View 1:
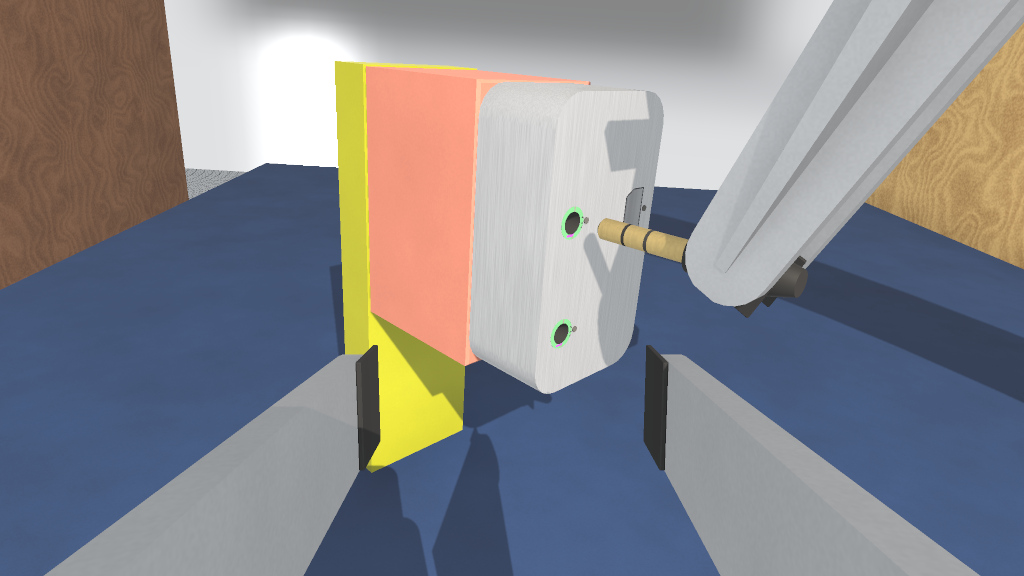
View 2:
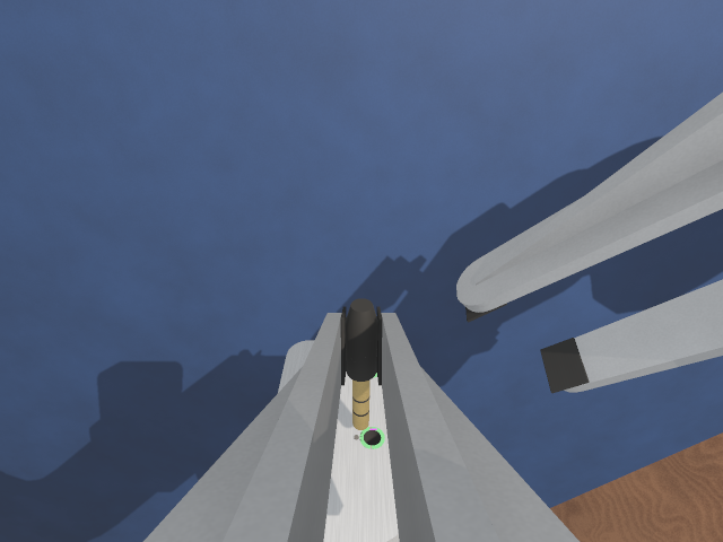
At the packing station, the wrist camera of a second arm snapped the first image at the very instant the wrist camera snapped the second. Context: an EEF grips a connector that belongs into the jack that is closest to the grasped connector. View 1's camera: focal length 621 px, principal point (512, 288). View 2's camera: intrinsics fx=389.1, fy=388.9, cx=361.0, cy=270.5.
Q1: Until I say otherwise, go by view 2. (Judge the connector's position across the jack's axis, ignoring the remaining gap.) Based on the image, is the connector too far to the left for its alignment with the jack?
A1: Yes
